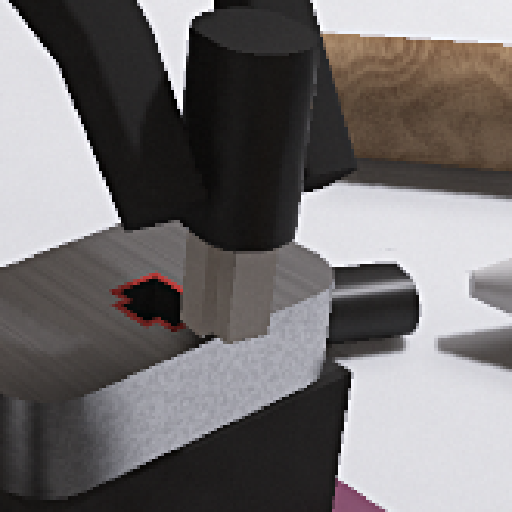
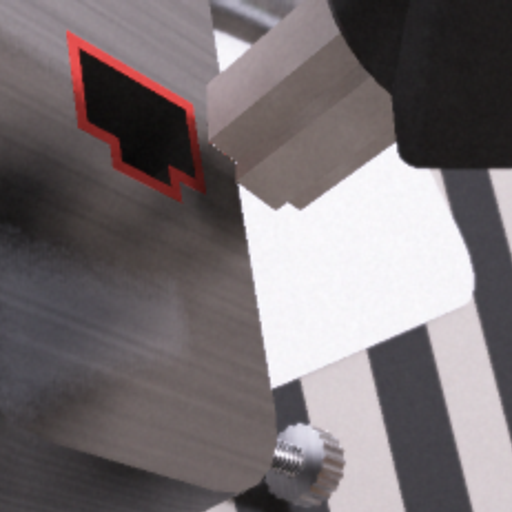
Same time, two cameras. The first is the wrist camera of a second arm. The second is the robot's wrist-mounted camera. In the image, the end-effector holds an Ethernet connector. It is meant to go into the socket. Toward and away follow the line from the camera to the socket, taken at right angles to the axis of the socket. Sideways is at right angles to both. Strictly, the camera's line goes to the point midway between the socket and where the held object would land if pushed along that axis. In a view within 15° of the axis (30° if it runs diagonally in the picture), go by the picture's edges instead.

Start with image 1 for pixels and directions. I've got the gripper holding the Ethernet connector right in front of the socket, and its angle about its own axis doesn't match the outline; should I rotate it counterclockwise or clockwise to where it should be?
Rotate it 11° counterclockwise.

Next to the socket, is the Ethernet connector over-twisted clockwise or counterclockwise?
clockwise

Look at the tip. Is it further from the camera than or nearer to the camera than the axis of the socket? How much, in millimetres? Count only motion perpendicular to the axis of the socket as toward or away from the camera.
Nearer, 8.0 mm

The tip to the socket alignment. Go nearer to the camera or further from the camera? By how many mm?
Further, 8.0 mm

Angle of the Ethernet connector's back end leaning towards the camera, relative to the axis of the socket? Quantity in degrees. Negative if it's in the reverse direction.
-1
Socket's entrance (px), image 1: (164, 301)
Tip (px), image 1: (223, 321)
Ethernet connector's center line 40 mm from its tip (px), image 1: (252, 46)
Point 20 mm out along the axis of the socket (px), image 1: (171, 177)
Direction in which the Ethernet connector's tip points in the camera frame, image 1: [0.02, 0.86, 0.50]
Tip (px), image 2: (252, 150)
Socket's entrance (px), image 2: (138, 115)
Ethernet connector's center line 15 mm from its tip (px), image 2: (389, 42)
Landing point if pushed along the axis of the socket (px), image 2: (233, 165)
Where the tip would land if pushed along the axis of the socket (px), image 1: (222, 334)

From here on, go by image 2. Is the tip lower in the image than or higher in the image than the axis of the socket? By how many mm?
Lower, 8.0 mm
